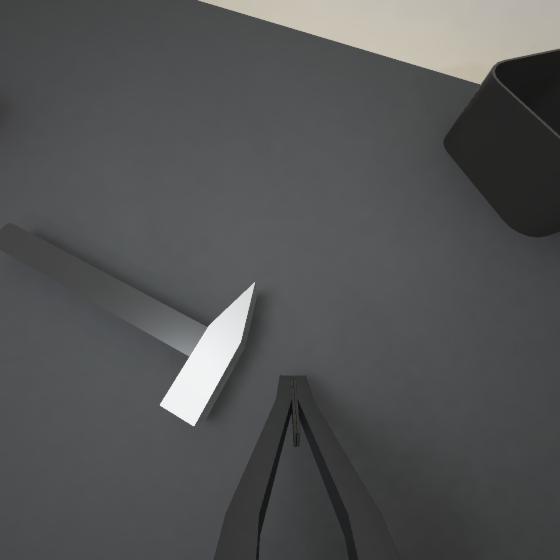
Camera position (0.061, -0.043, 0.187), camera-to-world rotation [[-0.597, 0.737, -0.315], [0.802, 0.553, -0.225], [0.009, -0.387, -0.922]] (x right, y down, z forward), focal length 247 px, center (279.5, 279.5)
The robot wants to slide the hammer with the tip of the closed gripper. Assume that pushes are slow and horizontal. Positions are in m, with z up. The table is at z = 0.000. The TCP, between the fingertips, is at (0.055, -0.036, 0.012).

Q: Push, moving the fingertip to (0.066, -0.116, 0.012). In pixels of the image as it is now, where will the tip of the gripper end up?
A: (192, 323)

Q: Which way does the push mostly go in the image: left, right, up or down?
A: left

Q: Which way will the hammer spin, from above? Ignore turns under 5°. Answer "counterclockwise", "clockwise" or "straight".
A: counterclockwise
